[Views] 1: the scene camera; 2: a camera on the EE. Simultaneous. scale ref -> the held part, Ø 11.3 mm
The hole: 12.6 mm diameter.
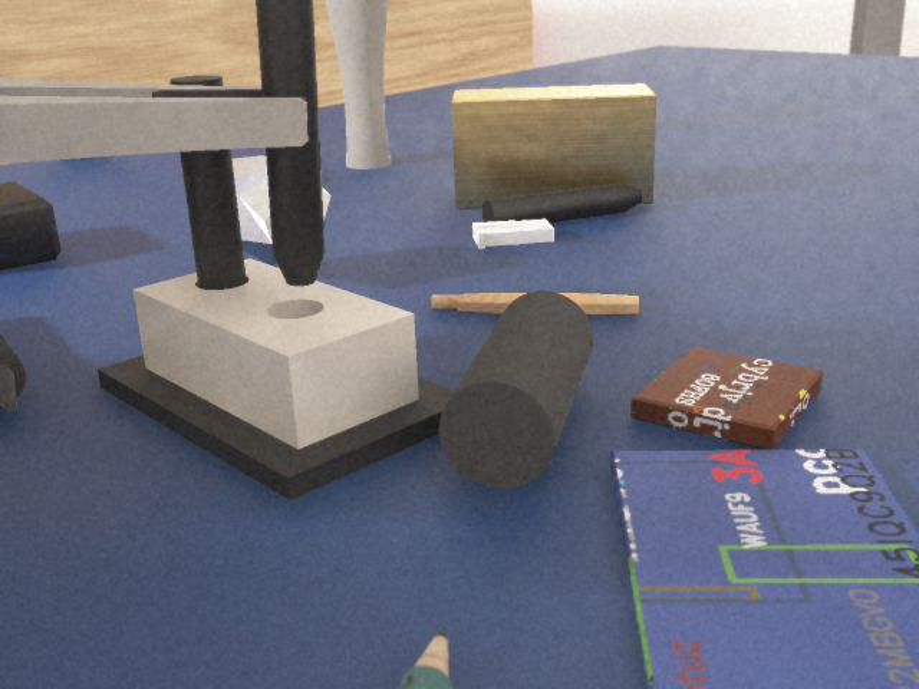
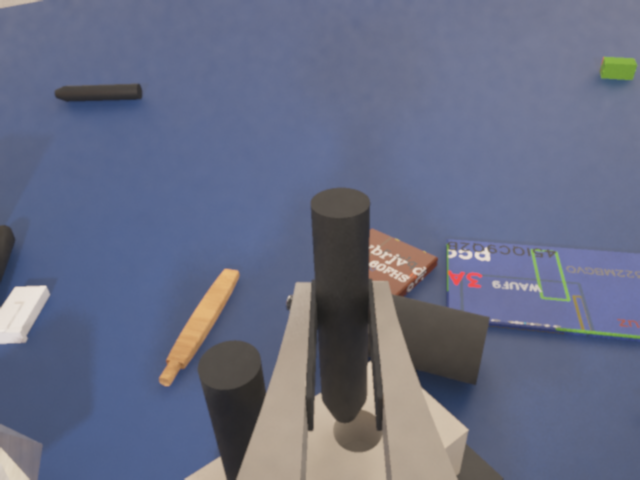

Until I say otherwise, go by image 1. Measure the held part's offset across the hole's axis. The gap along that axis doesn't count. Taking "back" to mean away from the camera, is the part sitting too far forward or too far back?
too far back
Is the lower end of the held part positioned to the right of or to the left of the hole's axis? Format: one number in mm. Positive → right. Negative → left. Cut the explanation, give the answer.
1.8
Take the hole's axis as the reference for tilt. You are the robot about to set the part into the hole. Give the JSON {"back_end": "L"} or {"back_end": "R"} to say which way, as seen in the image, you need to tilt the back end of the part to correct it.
{"back_end": "L"}
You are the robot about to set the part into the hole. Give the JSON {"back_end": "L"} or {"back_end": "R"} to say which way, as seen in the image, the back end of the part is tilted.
{"back_end": "R"}
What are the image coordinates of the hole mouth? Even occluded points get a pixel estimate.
[295, 308]
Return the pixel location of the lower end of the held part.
[300, 281]
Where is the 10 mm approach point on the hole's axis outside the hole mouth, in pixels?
[290, 264]
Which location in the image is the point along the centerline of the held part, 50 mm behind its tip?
[287, 44]
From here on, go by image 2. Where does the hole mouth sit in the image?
[357, 430]
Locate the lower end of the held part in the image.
[344, 412]
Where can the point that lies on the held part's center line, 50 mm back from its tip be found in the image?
[341, 251]
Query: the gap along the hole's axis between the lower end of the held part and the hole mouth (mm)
5.0 mm
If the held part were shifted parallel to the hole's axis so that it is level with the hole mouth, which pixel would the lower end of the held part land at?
[344, 424]
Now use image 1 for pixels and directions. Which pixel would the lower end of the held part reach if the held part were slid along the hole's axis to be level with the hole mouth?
[302, 303]
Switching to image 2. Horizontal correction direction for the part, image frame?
right
